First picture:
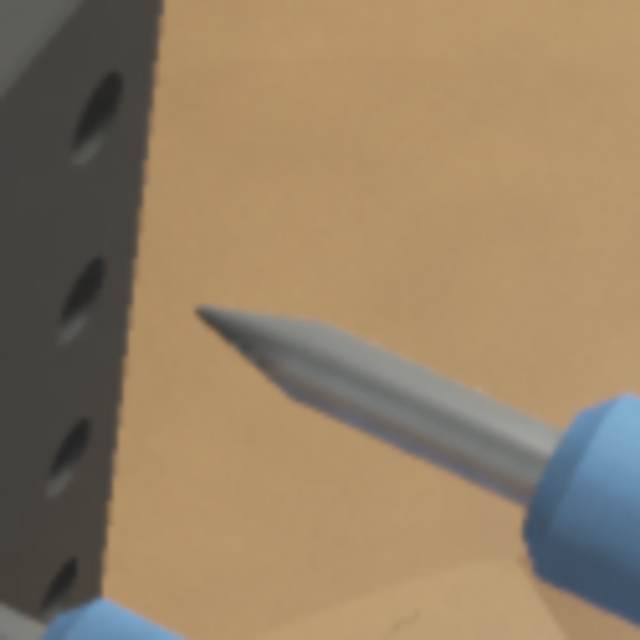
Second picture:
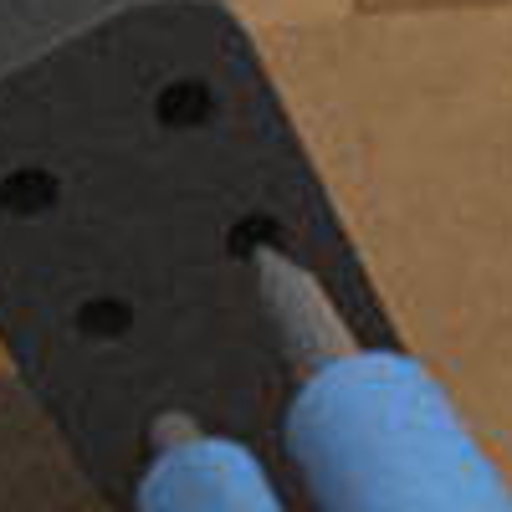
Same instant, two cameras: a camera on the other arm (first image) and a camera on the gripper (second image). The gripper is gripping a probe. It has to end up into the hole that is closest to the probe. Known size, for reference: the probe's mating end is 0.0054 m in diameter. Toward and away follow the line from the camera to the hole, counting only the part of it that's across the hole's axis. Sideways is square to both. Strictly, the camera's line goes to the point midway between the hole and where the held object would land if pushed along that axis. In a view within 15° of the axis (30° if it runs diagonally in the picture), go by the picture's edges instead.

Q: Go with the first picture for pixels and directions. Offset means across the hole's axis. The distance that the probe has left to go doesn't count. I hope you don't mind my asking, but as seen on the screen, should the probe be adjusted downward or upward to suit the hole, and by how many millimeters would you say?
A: Downward, 2.6 mm

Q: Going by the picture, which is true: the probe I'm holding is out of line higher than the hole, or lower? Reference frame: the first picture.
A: higher

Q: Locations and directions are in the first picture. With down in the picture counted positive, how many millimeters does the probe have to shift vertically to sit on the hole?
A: 2.6 mm

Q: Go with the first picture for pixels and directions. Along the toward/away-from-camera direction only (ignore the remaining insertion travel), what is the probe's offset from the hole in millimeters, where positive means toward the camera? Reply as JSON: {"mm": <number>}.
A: {"mm": 3.7}

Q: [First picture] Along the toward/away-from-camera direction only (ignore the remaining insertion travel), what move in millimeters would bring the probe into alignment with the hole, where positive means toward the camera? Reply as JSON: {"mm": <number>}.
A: {"mm": -3.7}
